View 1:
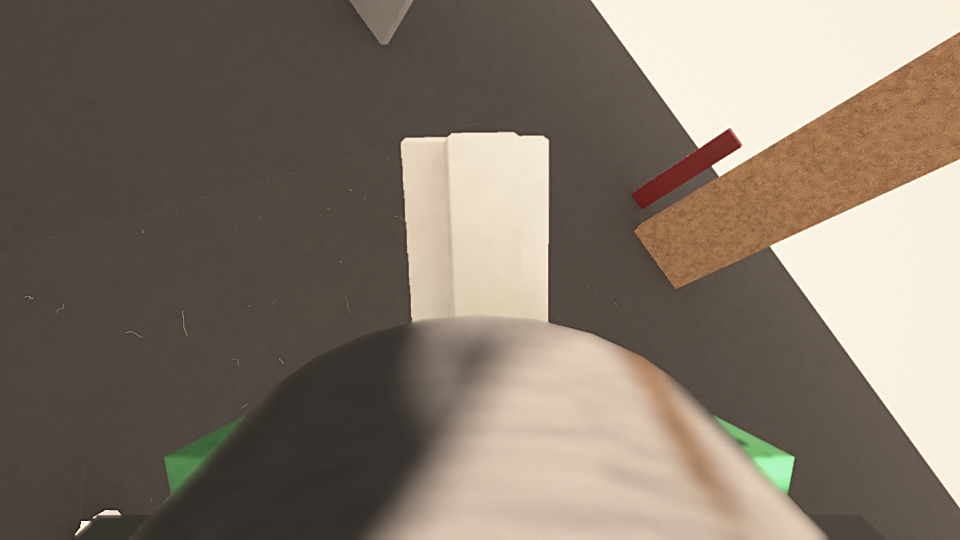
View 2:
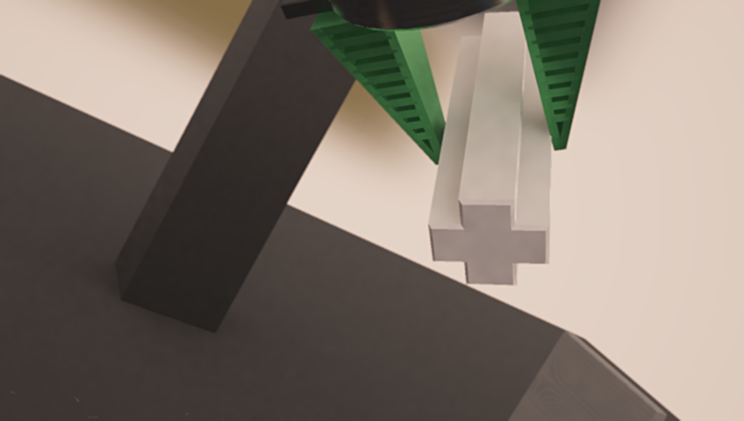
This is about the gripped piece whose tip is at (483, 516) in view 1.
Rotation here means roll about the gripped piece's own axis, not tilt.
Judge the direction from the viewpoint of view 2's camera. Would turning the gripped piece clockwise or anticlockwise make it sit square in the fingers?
anticlockwise
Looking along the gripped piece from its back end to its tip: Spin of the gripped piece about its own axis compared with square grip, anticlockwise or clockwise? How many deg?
10 degrees anticlockwise
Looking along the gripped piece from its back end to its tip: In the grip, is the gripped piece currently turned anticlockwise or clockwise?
anticlockwise
